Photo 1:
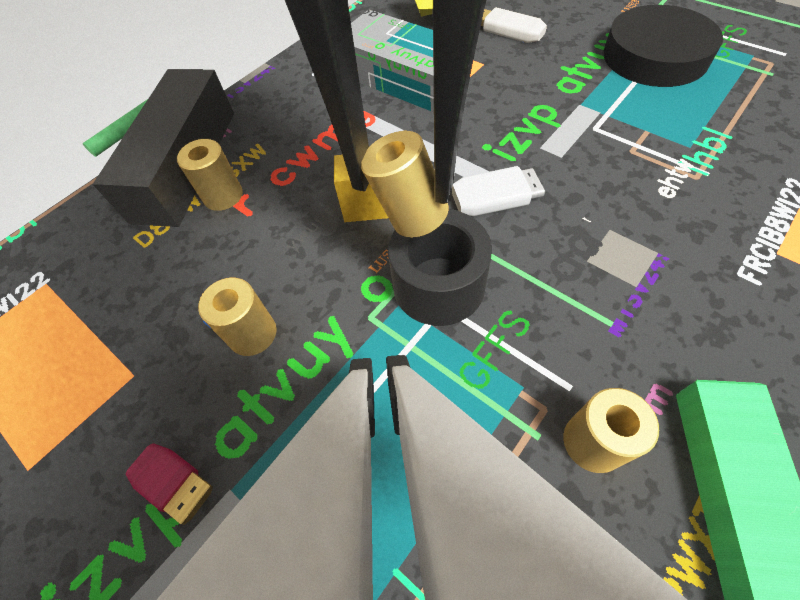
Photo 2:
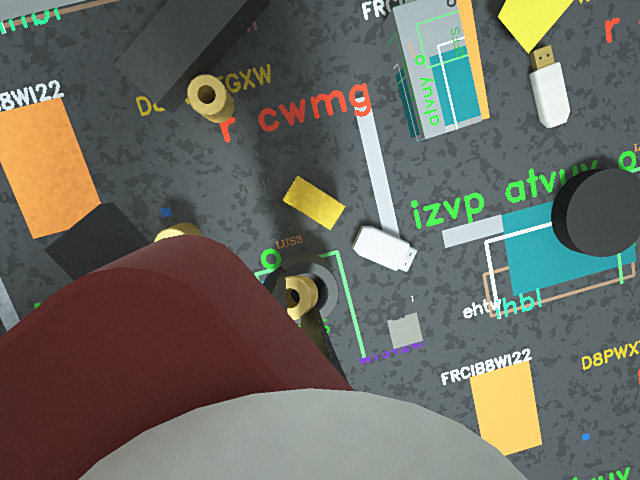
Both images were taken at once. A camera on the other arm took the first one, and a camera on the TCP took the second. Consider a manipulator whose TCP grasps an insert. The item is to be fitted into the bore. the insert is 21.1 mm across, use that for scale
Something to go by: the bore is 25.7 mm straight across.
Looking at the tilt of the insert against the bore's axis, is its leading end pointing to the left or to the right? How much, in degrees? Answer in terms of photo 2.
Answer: Right, 9.4 degrees

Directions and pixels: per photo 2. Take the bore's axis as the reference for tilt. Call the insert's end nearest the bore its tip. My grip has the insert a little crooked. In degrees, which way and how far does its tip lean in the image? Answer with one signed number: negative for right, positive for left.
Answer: -9.4°

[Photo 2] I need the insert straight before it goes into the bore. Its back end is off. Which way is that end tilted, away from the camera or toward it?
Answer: Toward the camera.

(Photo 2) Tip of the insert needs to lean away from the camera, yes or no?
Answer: No

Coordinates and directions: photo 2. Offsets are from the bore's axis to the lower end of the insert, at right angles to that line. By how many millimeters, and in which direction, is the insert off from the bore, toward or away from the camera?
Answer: 6.1 mm toward the camera

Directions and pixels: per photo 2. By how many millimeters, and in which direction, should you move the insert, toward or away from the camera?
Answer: 6.1 mm away from the camera

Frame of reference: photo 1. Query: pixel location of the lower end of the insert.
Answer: x=420, y=214

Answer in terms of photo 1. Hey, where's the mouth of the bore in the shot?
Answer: x=439, y=247

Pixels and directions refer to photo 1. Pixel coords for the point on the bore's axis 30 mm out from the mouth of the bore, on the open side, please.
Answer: x=440, y=191

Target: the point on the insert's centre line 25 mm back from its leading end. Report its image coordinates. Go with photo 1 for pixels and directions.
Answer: x=394, y=160

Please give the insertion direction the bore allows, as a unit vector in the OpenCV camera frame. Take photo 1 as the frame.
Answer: [0.07, 0.51, 0.86]

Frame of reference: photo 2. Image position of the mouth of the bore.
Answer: x=306, y=293

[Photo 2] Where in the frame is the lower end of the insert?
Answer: x=299, y=294

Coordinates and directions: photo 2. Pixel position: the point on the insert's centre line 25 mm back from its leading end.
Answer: x=291, y=297

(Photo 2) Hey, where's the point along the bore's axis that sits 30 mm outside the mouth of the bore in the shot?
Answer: x=308, y=312

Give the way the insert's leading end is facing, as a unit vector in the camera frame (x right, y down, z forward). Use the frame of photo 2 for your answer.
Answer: [0.11, 0.08, 0.99]

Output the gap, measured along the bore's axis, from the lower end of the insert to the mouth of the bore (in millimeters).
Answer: 17.0 mm

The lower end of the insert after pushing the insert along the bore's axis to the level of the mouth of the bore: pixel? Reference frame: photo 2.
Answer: x=298, y=285

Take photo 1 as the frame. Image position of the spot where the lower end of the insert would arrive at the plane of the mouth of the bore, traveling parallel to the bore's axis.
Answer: x=421, y=243

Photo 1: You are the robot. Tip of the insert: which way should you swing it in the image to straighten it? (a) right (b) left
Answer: b
